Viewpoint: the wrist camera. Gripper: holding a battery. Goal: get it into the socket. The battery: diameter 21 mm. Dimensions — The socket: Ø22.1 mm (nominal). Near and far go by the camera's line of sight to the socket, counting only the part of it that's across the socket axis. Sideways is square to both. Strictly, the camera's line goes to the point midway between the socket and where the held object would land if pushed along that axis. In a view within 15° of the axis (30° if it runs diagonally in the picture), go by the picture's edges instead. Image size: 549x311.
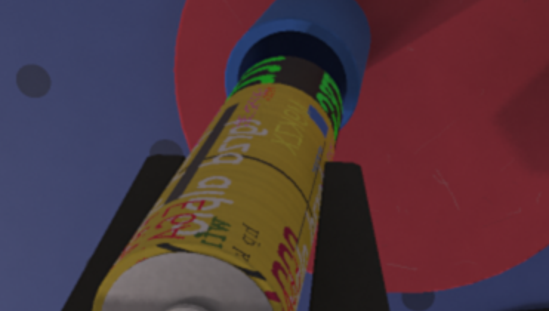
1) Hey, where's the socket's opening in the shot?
(292, 84)
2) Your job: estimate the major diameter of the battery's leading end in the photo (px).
111 px
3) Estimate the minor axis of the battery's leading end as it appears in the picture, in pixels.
103 px
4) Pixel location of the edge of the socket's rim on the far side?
(269, 130)
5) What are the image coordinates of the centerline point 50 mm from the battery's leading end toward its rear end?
(230, 239)
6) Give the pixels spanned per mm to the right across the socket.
5.0
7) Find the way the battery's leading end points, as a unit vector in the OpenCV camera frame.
[0.03, -0.27, 0.96]
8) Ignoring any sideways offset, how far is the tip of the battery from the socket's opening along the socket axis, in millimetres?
9.3 mm
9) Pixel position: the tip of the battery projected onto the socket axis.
(284, 98)
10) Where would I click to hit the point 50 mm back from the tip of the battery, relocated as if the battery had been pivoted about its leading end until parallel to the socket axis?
(229, 231)
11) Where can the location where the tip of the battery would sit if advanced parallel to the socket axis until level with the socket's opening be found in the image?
(294, 94)
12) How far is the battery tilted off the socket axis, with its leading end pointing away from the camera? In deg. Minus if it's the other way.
-1
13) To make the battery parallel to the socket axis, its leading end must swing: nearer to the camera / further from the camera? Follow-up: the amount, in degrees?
Further, 1 degree
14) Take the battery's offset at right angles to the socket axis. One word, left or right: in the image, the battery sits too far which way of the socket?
right
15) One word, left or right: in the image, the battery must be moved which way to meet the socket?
left
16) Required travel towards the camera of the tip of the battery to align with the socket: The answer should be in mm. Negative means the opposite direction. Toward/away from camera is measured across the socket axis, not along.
1.6
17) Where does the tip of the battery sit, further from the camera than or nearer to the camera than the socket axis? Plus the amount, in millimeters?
Further, 1.6 mm
